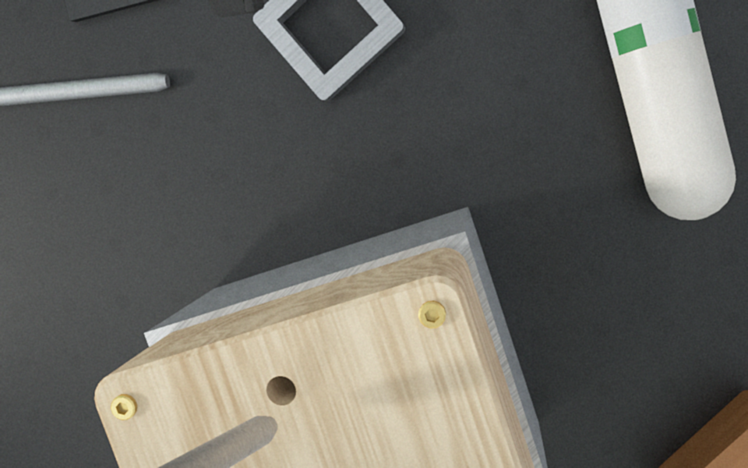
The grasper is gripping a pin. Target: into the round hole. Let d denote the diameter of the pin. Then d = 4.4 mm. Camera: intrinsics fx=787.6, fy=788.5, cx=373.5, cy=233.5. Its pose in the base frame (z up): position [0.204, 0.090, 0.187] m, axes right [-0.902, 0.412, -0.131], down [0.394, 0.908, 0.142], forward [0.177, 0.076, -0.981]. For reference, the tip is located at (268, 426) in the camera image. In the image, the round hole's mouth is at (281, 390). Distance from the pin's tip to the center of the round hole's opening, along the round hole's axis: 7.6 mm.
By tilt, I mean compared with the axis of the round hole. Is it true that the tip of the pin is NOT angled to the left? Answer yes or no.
yes
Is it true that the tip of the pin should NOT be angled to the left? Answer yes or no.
no
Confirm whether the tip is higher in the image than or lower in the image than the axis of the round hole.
lower
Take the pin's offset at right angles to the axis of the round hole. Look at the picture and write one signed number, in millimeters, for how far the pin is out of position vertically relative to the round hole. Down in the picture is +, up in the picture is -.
+2.9 mm
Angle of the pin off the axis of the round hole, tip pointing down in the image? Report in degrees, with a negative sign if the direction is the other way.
7
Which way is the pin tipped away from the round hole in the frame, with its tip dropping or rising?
dropping
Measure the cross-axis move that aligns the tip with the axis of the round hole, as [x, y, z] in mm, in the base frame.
[-1.3, -2.6, 0.0]
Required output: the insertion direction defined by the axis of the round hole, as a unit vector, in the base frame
[0.00, 0.00, -1.00]
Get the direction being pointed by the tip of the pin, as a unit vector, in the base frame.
[-0.12, 0.18, -0.98]
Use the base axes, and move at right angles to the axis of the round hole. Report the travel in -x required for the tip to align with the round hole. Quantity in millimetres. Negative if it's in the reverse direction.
1.3
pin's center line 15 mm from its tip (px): (218, 454)
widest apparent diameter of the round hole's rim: 31 px
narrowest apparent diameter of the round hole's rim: 29 px
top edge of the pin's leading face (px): (268, 416)
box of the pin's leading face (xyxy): [259, 416, 277, 436]
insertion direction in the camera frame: [0.13, -0.14, 0.98]
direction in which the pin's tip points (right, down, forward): [0.31, -0.02, 0.95]
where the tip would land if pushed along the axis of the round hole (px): (280, 408)
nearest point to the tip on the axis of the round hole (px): (268, 407)
